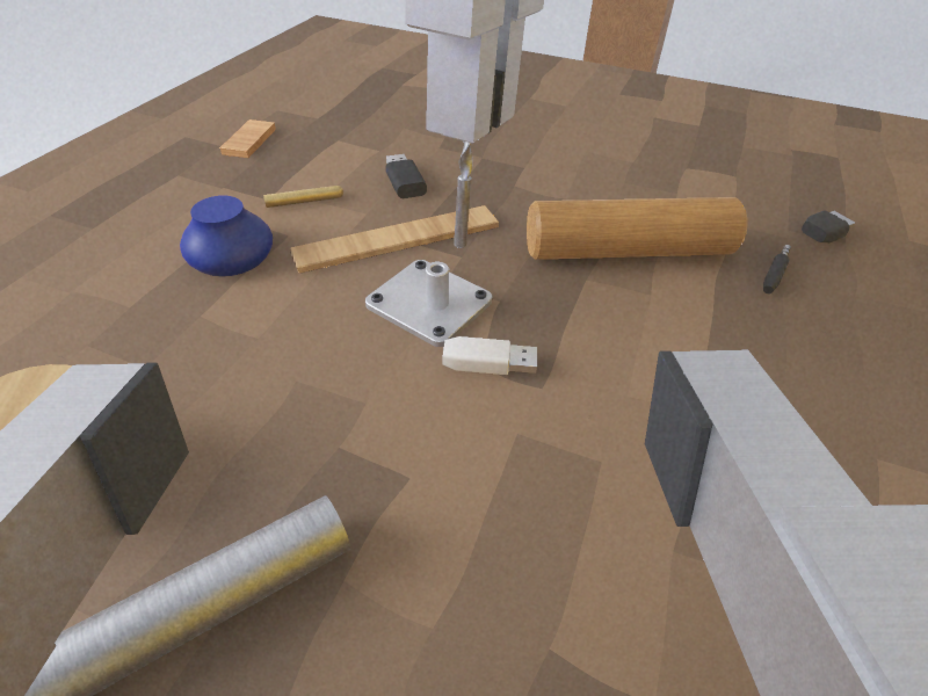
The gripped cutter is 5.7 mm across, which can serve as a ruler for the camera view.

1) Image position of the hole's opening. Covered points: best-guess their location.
(437, 268)
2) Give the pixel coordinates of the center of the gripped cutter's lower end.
(460, 245)
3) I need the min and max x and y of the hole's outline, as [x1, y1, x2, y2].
[430, 264, 443, 272]
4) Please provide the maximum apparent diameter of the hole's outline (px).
13 px
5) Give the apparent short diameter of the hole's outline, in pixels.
8 px
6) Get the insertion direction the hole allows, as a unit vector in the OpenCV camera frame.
[-0.03, 0.70, 0.71]
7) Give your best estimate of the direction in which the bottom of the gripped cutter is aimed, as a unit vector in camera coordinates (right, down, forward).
[-0.06, 0.75, 0.66]
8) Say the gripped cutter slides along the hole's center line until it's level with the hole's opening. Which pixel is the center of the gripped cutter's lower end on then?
(459, 262)
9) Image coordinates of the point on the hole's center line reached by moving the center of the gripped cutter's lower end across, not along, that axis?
(437, 251)
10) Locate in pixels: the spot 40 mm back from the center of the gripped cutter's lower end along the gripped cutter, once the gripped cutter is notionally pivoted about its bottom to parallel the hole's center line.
(462, 163)
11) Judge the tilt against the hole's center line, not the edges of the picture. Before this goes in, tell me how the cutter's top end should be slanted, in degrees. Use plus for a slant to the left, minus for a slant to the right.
+2°
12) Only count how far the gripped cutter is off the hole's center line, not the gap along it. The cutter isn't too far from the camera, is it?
Yes, it is.
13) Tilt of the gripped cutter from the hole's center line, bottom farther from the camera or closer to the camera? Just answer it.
Closer
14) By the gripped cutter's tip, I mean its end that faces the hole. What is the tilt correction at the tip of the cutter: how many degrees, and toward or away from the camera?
4° away from the camera
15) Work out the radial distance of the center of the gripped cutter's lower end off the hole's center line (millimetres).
11.3 mm
